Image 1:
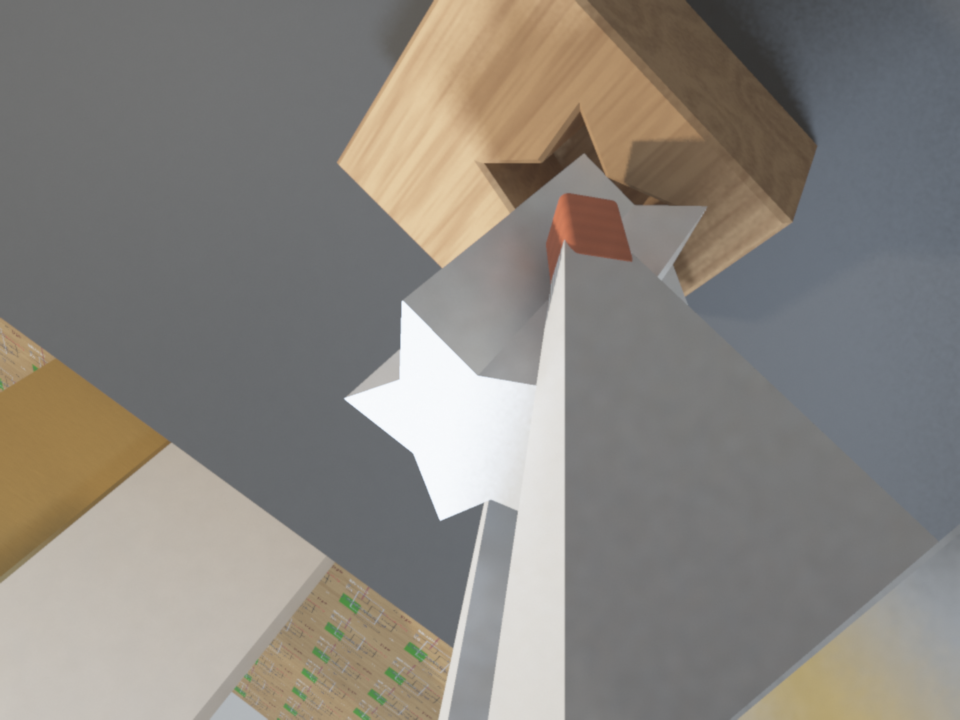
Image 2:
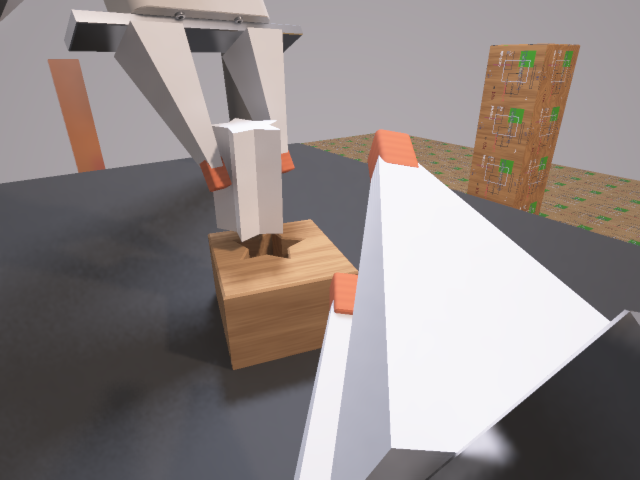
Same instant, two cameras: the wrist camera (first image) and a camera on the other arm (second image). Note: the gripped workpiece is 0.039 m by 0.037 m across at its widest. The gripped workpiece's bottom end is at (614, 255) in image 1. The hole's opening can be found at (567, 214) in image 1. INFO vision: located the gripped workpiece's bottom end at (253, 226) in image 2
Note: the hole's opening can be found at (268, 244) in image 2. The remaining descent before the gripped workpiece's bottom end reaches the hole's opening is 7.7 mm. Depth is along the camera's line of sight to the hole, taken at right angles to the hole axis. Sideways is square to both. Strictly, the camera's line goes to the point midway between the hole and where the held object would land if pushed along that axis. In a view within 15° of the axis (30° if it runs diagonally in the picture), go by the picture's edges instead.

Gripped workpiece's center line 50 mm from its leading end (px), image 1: (490, 401)
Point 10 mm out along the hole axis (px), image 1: (548, 234)
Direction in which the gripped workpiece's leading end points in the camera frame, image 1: [0.49, -0.52, 0.70]
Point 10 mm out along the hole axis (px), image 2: (267, 228)
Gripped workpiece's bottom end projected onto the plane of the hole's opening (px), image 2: (254, 237)
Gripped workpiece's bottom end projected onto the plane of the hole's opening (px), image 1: (626, 239)
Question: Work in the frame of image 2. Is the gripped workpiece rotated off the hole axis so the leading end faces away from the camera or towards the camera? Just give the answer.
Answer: Away
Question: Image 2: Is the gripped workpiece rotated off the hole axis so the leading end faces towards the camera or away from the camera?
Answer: Away
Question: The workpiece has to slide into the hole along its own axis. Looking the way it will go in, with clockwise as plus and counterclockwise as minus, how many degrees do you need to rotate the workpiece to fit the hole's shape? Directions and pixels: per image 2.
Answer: +26°
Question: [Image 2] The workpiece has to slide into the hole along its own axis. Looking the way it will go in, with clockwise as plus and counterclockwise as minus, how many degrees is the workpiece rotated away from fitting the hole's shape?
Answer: -26°
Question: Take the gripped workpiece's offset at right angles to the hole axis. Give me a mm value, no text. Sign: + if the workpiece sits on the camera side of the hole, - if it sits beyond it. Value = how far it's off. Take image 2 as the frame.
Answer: -10.7
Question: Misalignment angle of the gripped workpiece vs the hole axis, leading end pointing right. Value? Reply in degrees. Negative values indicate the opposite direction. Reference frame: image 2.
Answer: -1
